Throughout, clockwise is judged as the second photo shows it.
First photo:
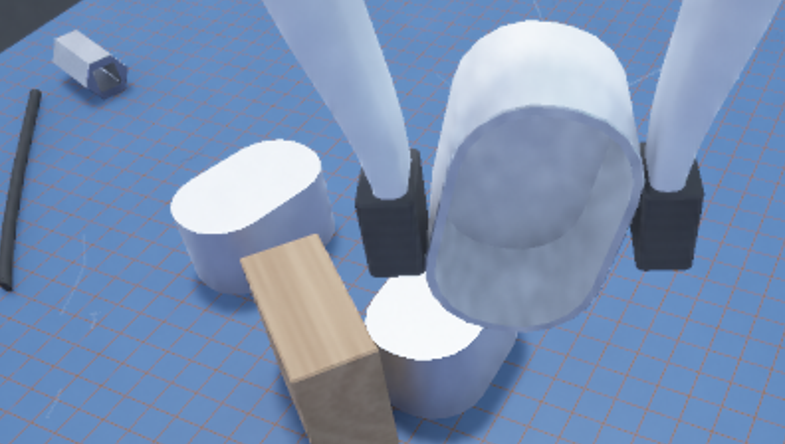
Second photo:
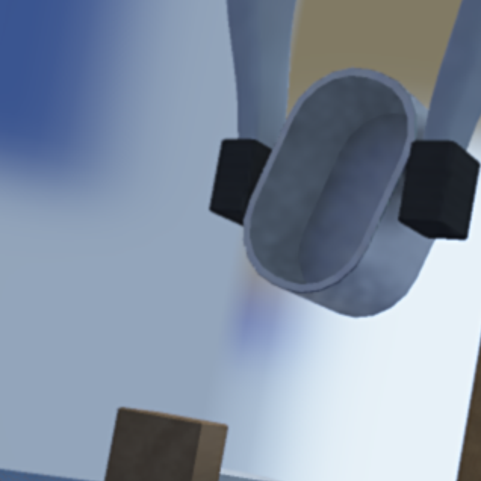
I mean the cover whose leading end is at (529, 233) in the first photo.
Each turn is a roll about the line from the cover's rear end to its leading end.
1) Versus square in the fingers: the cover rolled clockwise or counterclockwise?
clockwise
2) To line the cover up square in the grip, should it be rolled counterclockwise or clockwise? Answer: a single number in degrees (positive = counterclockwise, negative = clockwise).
16
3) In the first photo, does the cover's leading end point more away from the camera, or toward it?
toward
